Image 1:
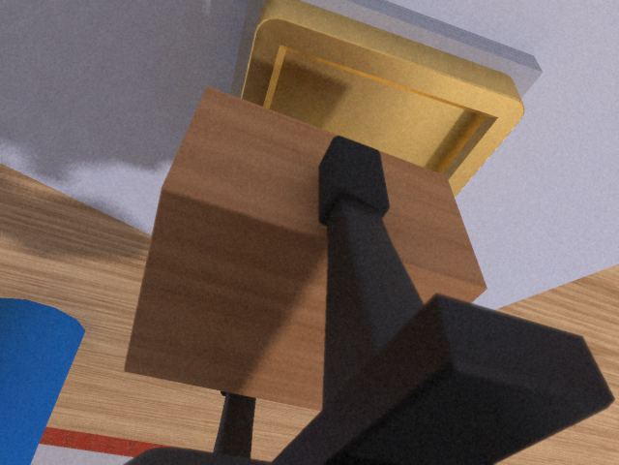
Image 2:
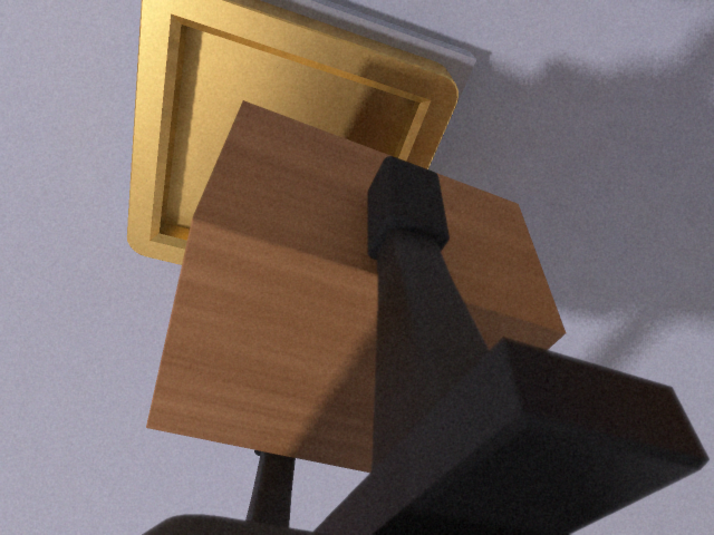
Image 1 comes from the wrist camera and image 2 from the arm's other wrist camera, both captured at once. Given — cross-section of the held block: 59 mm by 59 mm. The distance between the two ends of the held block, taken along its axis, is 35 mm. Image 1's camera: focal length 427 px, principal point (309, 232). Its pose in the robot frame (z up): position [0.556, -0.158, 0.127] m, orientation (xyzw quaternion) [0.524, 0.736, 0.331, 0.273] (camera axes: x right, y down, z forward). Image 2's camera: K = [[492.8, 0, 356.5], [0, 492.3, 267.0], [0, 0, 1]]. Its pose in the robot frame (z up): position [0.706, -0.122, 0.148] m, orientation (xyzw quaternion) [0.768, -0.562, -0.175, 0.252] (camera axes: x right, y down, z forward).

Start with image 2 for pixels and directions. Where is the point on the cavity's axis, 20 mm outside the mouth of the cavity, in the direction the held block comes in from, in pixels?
(269, 212)
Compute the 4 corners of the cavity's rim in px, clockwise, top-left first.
(178, 25), (420, 105), (349, 284), (157, 236)
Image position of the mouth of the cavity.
(278, 176)
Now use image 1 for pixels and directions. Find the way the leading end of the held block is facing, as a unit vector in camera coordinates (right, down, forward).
[0.02, -0.68, 0.73]
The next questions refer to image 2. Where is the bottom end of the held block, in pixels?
(338, 257)
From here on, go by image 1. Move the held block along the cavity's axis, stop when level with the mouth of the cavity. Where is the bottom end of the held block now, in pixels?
(298, 150)
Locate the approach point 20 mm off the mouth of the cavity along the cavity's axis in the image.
(350, 213)
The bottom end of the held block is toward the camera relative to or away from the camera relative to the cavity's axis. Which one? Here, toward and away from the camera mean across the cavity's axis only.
toward
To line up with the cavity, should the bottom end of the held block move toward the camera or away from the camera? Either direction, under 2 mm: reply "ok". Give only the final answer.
away
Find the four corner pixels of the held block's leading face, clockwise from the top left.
(207, 85), (446, 175), (342, 310), (163, 261)
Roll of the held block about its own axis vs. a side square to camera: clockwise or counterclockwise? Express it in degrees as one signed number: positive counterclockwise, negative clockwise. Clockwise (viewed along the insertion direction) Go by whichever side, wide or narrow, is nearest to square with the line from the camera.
-17
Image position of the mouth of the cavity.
(350, 167)
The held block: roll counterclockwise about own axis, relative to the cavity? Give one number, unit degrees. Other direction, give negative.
-4
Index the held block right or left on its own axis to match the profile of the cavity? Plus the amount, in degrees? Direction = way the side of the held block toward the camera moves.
4° left
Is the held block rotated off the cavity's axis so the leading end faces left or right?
left
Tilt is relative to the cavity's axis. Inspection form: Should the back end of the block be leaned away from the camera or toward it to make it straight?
The back end should be leaned 7° away from the camera.
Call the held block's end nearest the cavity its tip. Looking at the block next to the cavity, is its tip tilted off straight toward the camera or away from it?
Its tip is tilted off away from the camera.
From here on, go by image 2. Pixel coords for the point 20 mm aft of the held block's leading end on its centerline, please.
(333, 322)
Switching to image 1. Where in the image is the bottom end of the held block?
(290, 223)
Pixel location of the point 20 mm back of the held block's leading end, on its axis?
(286, 279)
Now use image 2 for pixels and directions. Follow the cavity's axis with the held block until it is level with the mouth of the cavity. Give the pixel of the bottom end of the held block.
(339, 197)
